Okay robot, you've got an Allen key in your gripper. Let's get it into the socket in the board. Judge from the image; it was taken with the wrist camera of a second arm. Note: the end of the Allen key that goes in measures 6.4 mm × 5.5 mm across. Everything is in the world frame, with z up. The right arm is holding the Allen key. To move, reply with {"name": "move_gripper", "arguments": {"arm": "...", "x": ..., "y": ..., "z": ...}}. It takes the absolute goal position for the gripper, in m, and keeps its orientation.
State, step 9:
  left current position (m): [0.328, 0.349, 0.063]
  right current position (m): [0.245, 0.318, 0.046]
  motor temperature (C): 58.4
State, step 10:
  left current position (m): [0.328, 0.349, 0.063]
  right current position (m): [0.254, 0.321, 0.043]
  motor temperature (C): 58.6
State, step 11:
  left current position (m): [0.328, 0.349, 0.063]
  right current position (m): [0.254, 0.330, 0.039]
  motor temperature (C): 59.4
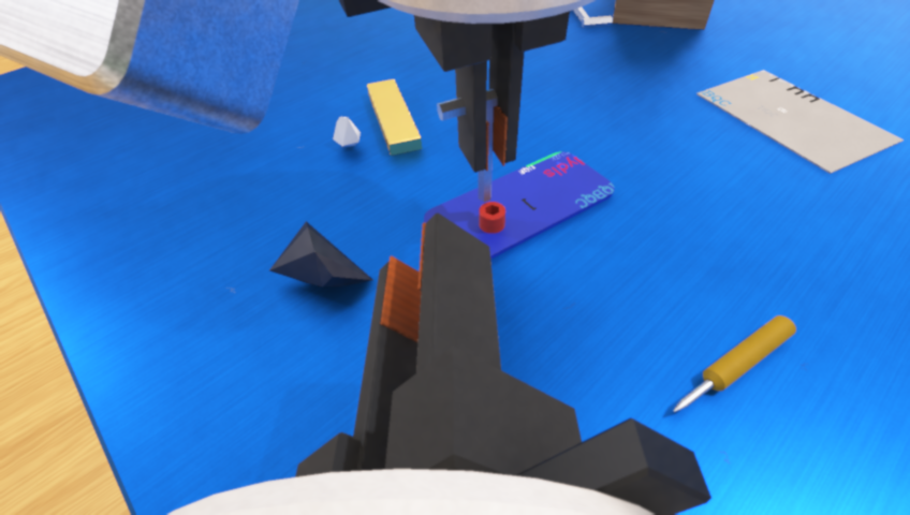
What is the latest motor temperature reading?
59.4 C
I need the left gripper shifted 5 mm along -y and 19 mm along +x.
{"name": "move_gripper", "arguments": {"arm": "left", "x": 0.347, "y": 0.344, "z": 0.063}}
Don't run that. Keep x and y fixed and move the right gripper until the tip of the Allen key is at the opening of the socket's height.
{"name": "move_gripper", "arguments": {"arm": "right", "x": 0.254, "y": 0.330, "z": 0.036}}
